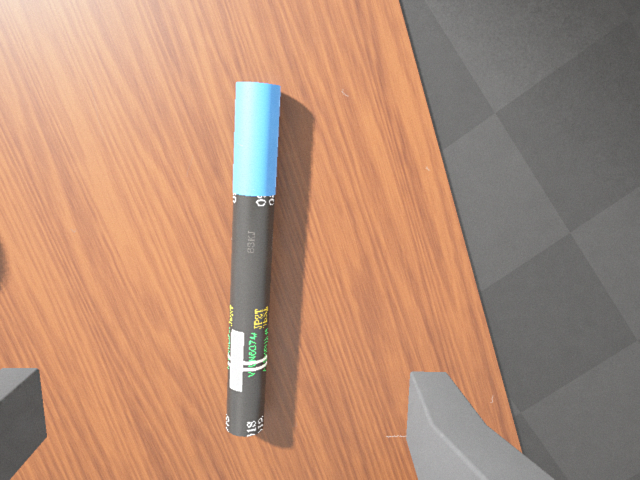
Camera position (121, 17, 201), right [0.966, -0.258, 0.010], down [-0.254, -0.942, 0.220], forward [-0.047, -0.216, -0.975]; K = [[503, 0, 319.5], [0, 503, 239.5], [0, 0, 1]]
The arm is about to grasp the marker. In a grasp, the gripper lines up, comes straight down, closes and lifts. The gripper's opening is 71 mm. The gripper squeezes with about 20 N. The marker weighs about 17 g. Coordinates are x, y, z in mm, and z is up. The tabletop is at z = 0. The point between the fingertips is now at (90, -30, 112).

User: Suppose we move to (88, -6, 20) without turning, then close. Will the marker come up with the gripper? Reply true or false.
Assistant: false

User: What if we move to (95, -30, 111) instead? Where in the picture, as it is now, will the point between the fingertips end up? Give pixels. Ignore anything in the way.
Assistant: (250, 396)

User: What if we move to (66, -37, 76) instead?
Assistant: (172, 378)

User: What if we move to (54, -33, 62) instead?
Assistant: (141, 351)
